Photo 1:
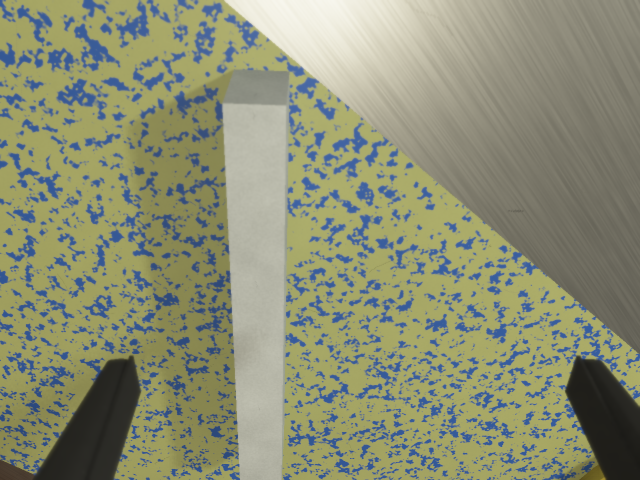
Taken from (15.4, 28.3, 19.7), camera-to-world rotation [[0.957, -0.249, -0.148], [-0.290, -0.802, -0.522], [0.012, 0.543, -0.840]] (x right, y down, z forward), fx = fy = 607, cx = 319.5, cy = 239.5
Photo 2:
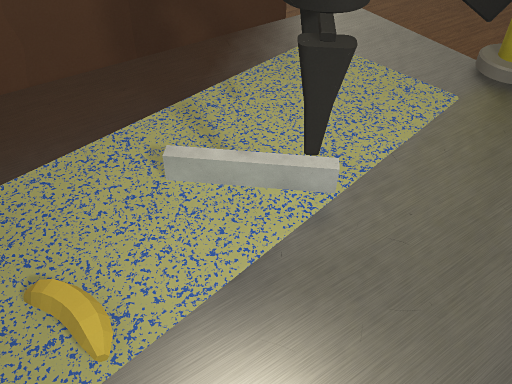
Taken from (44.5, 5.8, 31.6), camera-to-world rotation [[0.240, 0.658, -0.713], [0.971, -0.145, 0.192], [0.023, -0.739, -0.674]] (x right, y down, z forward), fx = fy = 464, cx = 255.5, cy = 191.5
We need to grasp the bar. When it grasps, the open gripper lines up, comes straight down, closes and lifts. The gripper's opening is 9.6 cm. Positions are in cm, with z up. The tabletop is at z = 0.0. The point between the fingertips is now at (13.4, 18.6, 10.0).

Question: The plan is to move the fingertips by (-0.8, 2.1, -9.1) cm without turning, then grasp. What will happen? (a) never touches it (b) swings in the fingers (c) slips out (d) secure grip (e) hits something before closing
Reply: d
